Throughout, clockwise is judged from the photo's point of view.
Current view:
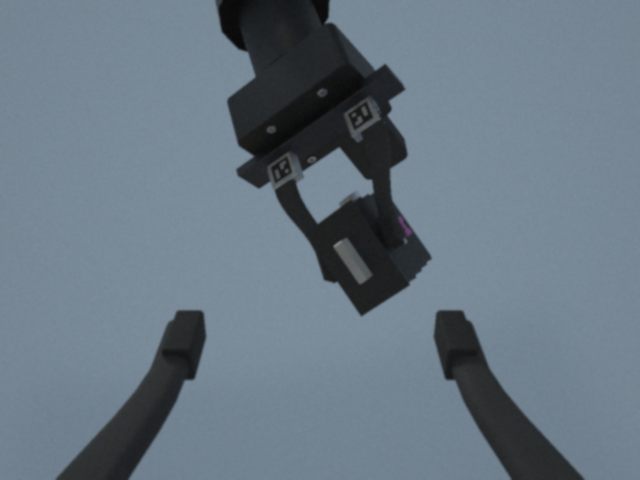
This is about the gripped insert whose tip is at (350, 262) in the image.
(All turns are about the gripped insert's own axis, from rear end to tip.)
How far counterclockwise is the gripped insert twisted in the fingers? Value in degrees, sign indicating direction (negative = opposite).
+4.2
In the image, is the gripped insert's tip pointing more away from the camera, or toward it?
toward
